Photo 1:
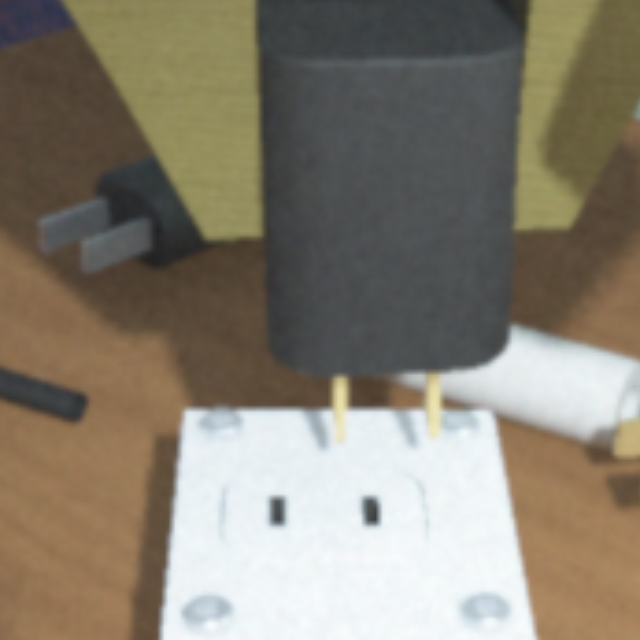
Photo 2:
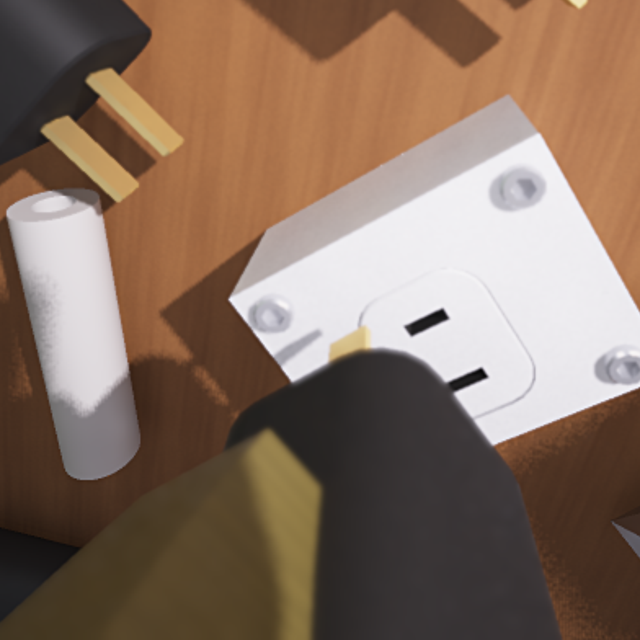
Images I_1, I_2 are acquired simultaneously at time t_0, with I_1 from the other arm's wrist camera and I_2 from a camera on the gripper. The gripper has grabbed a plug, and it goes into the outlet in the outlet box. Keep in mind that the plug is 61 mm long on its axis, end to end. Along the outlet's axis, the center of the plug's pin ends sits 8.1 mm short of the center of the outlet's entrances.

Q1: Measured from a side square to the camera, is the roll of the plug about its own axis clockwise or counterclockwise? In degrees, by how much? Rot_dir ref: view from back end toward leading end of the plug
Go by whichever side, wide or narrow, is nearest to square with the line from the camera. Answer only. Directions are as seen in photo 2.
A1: counterclockwise, 33 deg

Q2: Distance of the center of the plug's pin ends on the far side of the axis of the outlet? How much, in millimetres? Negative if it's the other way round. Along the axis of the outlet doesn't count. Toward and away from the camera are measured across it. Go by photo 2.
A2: -3.3

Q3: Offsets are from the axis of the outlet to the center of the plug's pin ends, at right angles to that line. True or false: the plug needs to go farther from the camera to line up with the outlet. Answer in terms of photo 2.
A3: True

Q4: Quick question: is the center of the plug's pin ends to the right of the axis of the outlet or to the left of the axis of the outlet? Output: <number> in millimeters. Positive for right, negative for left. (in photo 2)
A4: -11.0

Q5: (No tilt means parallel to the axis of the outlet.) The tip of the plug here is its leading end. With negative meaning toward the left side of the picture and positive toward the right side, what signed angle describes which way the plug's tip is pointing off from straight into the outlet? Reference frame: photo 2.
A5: -4°

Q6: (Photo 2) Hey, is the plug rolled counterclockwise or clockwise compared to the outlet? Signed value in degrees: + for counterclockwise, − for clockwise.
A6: 2
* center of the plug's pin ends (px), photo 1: [385, 429]
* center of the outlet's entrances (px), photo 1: [324, 510]
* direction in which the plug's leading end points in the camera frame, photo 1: [-0.02, 0.85, 0.52]
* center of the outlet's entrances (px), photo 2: [446, 352]
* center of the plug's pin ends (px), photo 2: [374, 366]
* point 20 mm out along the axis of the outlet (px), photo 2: [456, 455]
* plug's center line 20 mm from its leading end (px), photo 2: [375, 487]
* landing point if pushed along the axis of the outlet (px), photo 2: [377, 332]
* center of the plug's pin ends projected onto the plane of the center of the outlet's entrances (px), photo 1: [383, 478]

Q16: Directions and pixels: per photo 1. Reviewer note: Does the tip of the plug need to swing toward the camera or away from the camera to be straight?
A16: The tip needs to swing 3° toward the camera.

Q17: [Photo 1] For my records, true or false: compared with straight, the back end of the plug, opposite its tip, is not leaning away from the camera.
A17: True
